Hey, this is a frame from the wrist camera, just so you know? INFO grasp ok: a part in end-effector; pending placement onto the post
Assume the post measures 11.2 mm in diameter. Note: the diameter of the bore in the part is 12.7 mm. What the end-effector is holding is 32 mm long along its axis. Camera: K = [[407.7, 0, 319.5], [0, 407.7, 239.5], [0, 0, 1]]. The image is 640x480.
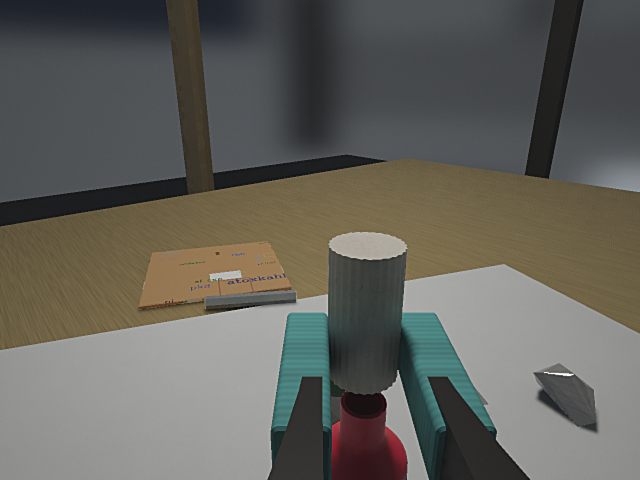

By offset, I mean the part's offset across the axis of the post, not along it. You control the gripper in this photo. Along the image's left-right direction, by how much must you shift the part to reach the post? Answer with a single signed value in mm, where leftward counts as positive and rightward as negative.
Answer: -0.7 mm
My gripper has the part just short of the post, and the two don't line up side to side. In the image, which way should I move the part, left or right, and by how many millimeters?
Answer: Right, 0.7 mm
